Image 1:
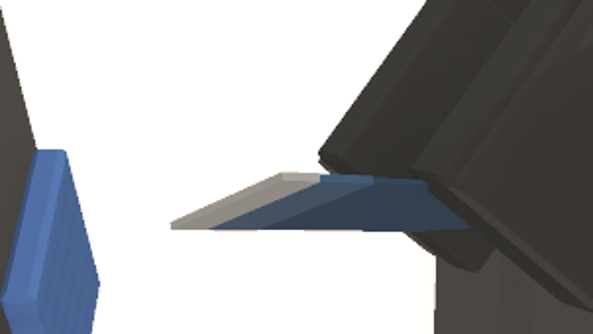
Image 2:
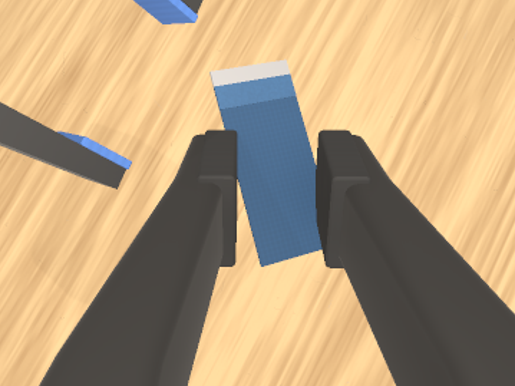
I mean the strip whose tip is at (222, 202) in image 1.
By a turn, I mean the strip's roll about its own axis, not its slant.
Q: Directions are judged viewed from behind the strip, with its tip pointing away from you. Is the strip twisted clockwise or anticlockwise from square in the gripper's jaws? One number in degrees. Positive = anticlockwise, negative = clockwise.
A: -18.8
